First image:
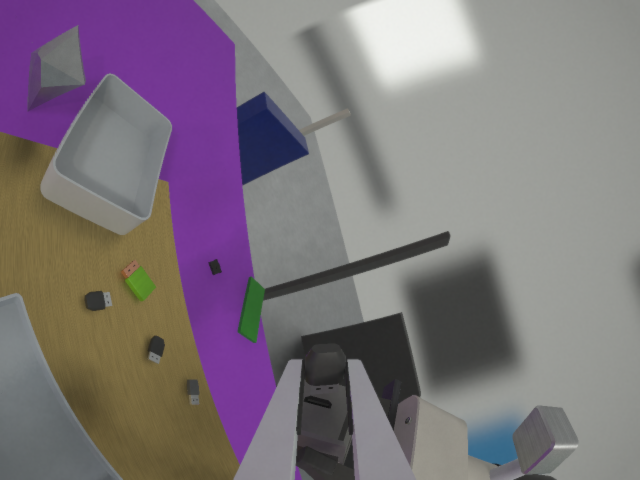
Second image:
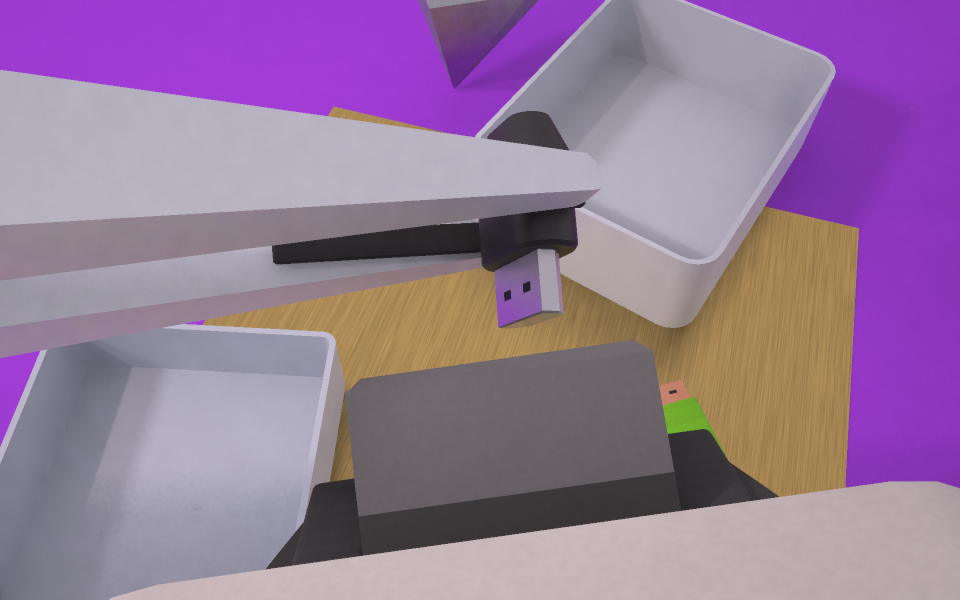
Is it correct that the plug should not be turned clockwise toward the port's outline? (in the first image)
No
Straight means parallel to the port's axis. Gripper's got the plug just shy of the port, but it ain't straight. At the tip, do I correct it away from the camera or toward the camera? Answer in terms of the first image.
Away
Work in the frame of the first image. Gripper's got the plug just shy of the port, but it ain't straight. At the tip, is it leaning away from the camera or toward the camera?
Toward
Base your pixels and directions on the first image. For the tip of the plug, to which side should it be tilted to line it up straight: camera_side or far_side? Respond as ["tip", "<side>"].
["tip", "far_side"]
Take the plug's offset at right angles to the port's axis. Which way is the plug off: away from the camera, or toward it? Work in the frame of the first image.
away
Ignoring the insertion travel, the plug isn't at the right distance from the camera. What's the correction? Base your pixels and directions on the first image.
Bring it closer to the camera.
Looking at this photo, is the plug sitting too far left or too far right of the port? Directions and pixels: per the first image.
It's sitting too far right.
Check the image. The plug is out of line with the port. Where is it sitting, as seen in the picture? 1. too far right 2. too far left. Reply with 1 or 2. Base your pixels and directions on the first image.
1
